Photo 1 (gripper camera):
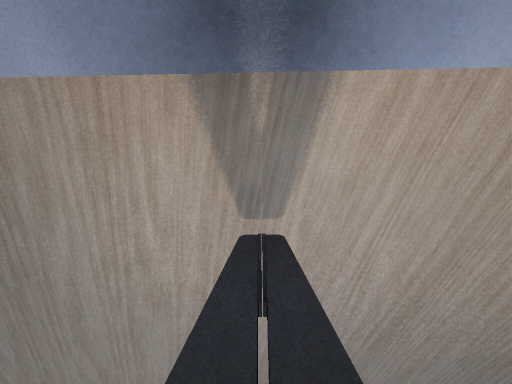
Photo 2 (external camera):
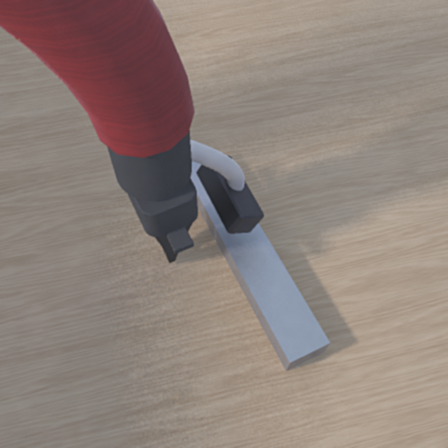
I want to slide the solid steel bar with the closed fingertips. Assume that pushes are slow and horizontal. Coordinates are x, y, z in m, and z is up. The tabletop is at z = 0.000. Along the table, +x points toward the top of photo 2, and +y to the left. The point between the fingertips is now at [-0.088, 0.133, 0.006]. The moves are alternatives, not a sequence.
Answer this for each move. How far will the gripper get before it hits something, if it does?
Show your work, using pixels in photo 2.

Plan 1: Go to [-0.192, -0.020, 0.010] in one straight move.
Path of the gripper's tip: [169, 257] to [350, 370]
Height above the table: 0.006 m to 0.010 m
After 0.085 m, a finger hits the solid steel bar at [259, 306].
Answer: About 0.085 m

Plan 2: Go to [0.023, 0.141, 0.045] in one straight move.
Path of the gripper's tip: [169, 257] to [164, 134]
Height above the table: 0.006 m to 0.045 m
Nothing is in the way.
Answer: All the way

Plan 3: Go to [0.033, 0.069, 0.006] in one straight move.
Path of the gripper's tip: [169, 257] to [238, 152]
Height above the table: 0.006 m to 0.006 m
After 0.052 m, a finger hits the solid steel bar at [206, 209].
Answer: About 0.052 m

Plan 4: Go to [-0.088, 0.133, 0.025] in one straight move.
Path of the gripper's tip: [169, 257] to [168, 247]
Height above the table: 0.006 m to 0.025 m
Nothing is in the way.
Answer: All the way

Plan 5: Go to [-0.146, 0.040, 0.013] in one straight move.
Path of the gripper's tip: [169, 257] to [275, 314]
Height above the table: 0.006 m to 0.013 m
After 0.079 m, a finger hits the solid steel bar at [254, 297].
Answer: About 0.079 m
